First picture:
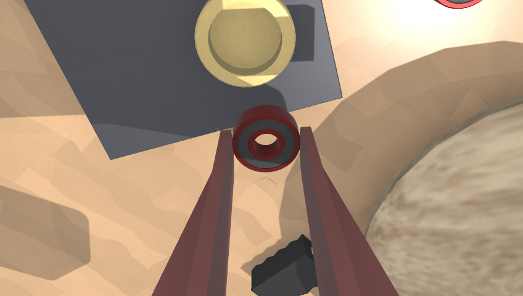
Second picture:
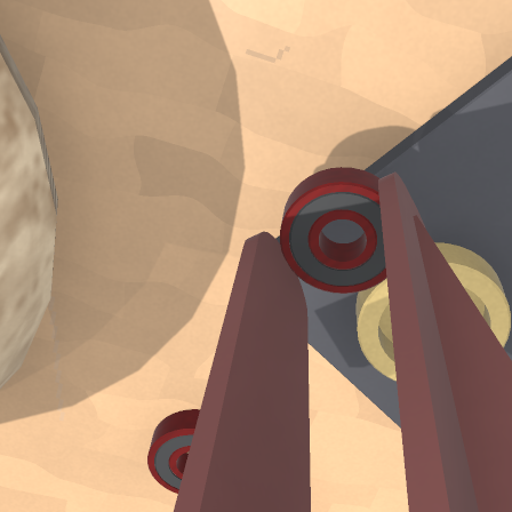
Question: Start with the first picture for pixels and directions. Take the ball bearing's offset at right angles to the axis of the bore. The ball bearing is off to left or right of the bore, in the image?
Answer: Right
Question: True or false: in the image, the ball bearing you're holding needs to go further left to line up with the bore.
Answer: True
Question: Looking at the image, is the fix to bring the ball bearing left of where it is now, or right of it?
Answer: The fix is to bring it left.
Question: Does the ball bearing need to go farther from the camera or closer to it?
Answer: Closer to the camera, by 25.0 mm.
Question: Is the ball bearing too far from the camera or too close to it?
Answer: Too far from the camera, by 25.0 mm.
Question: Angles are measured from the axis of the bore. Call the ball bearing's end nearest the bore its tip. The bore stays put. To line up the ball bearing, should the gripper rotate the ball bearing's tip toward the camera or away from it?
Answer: Rotate the tip 3° away from the camera.
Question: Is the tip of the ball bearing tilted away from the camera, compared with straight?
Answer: No
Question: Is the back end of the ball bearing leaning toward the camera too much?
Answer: No
